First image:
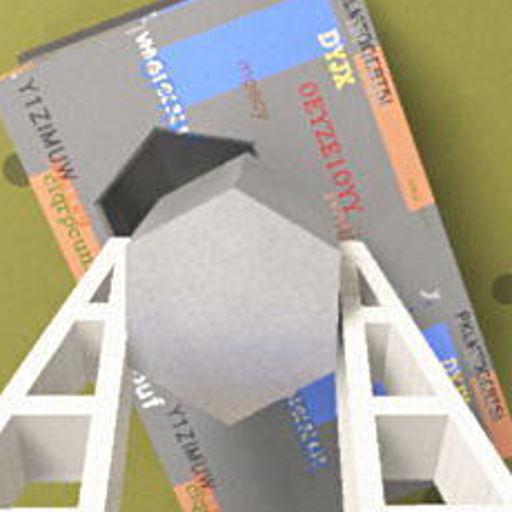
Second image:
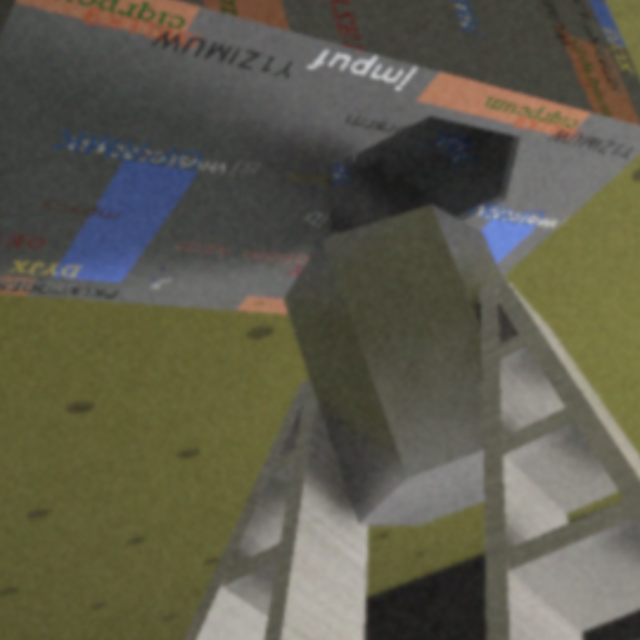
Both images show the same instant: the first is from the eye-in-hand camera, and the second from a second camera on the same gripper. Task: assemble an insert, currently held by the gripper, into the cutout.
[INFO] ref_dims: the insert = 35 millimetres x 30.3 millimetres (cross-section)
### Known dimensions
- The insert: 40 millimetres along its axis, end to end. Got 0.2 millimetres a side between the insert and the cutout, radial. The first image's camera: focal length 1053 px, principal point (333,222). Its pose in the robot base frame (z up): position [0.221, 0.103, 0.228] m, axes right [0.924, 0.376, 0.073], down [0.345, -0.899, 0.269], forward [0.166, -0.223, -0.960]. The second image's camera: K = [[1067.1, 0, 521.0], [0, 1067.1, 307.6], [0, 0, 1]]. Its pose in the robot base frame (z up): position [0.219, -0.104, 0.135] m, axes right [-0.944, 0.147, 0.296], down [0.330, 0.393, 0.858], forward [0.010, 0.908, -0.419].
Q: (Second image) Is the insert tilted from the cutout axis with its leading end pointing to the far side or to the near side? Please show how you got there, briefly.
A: Leading end at (385,265)
30 mm back along its center line: (446,427)
If it were straight, that would be at (432,428)
The difference has a component of 3.6 px to the far side
At about 2.22 px/mm, that's 3.6 / 2.22 = 1.6 mm
Its rear end leans asin(1.6 / 30) = 3° that way, so its leading end points to the near side
So: near side
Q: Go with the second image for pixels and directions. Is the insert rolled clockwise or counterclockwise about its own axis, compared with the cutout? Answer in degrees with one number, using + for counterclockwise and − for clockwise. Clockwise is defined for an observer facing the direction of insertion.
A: -22
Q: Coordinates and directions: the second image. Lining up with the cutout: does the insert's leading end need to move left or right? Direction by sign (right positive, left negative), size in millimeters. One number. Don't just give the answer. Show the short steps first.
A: Leading end at (385,265), cutout at (422,185)
Gap along the axis ≈ 11.6 mm
Pushed straight in, it lands at (368,207)
Its miss has a component of 58.1 px left
Scale that way ≈ 5.89 px/mm
Offset = 58.1 / 5.89 = 9.9 mm
So: 9.9
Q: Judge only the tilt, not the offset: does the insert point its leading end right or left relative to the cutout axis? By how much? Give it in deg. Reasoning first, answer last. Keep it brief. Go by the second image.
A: Leading end at (385,265)
30 mm back along its center line: (446,427)
If it were straight, that would be at (432,428)
The difference has a component of 13.8 px right
At about 6.48 px/mm, that's 13.8 / 6.48 = 2.1 mm
Its rear end leans asin(2.1 / 30) = 4° that way, so its leading end points left
So: left, 4 degrees
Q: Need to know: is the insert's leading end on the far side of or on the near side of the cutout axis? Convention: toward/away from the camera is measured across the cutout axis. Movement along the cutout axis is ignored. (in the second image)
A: far side
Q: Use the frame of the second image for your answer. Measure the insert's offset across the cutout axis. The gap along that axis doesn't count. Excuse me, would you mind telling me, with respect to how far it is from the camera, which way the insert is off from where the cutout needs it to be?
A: Too far from the camera
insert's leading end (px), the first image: (245,249)
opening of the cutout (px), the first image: (193,217)
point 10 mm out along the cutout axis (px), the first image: (190,232)
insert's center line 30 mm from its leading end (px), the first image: (235,291)
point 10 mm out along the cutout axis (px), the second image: (438,234)
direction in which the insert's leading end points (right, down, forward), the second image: [-0.37, -0.86, 0.36]
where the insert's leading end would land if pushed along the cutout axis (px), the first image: (245,231)
